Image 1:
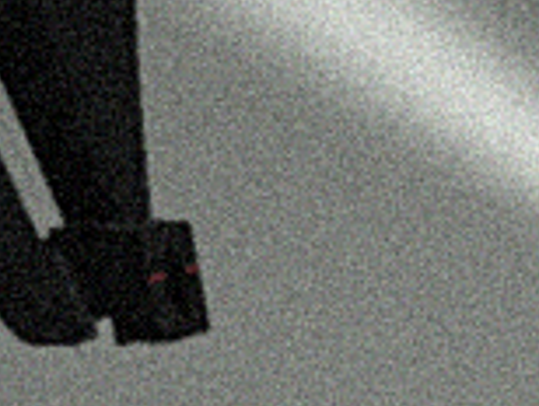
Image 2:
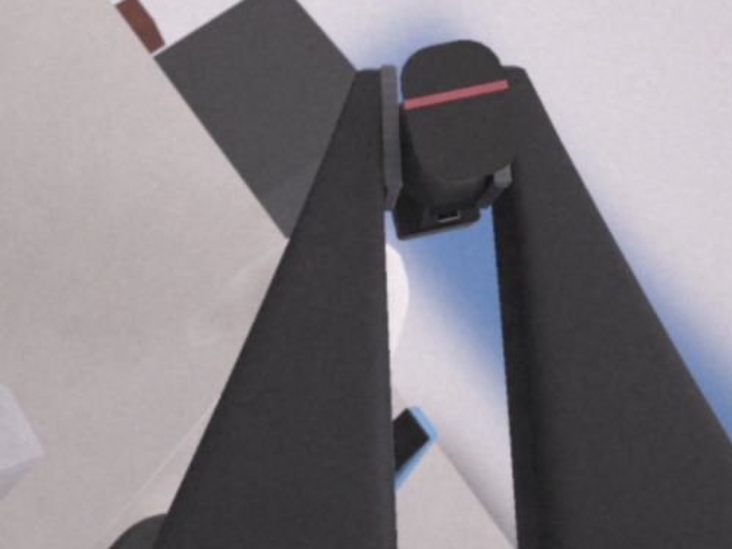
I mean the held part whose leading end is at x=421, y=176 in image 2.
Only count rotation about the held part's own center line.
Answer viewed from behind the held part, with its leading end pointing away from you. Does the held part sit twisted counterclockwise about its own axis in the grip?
Yes
